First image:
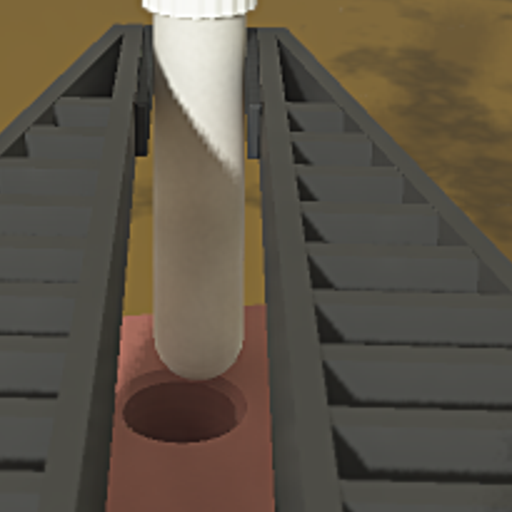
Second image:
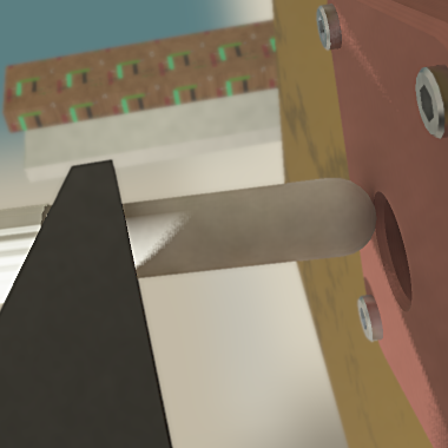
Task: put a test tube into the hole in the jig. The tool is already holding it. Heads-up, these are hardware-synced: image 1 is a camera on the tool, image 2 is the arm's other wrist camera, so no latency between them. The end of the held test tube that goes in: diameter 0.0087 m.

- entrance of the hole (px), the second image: (391,250)
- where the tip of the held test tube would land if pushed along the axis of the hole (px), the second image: (376,211)
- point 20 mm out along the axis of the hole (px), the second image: (206,279)
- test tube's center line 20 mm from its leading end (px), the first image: (199,177)
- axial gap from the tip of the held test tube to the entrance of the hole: 0.2 mm
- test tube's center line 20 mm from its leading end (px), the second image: (196,232)
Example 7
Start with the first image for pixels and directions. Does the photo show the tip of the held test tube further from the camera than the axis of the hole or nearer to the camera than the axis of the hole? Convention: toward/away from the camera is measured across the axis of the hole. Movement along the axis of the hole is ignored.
further
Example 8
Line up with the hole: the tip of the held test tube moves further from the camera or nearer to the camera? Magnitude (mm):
4.8 mm nearer
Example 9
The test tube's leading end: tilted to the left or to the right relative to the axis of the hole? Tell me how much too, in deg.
1.0° right
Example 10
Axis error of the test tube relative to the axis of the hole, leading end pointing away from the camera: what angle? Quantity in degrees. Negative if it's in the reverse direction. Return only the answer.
-5.2
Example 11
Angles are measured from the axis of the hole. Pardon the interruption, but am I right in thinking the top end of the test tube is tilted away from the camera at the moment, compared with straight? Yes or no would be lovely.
Yes
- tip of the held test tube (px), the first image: (198,374)
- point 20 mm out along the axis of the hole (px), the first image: (183,210)
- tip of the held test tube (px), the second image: (374,212)
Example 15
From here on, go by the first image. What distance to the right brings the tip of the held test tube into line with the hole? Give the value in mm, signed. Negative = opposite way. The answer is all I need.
-1.7
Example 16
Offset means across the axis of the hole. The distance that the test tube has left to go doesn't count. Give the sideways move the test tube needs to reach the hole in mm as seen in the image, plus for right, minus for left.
-1.7 mm
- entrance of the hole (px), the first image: (180,404)
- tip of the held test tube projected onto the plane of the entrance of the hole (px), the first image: (198,377)
